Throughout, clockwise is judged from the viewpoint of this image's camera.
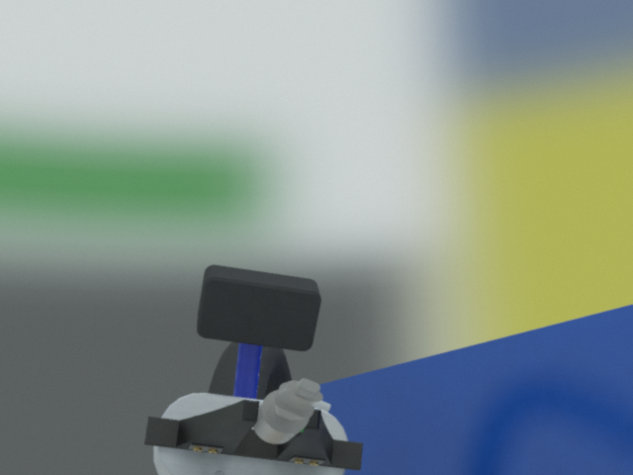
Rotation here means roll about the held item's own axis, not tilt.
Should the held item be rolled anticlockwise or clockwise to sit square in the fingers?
Anticlockwise
